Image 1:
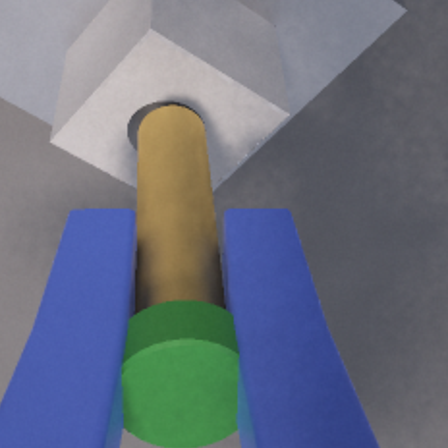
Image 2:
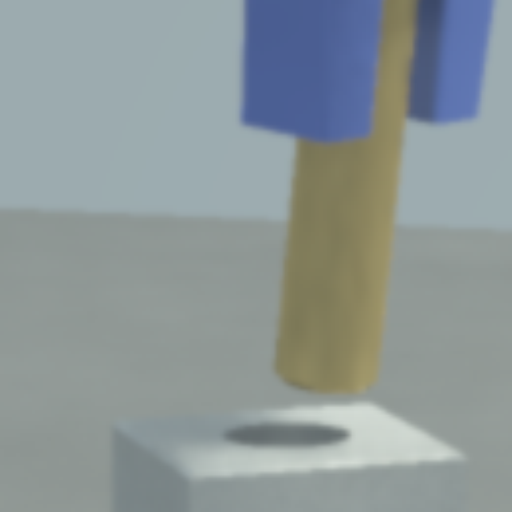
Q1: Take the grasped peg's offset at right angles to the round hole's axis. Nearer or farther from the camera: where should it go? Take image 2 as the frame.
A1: farther

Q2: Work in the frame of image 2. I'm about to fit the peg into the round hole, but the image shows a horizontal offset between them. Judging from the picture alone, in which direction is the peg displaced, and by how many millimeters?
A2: Right, 5 mm.

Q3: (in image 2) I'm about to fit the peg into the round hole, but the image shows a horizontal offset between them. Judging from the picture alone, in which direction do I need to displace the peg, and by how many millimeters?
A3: Left, 5 mm.

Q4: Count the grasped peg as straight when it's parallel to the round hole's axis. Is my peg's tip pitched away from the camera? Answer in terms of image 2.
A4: Yes.

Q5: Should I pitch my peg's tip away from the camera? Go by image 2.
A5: No.

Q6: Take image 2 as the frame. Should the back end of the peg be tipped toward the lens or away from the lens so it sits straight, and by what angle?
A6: Away from the lens, 6.6°

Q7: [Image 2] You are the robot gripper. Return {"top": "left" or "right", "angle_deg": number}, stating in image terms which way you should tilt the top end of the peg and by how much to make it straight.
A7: {"top": "left", "angle_deg": 6.0}

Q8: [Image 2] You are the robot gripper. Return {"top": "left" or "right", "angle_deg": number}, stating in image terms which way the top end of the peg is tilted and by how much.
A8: {"top": "right", "angle_deg": 6.0}

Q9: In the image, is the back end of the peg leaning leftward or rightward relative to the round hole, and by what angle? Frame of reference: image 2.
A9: Rightward, 6.0°
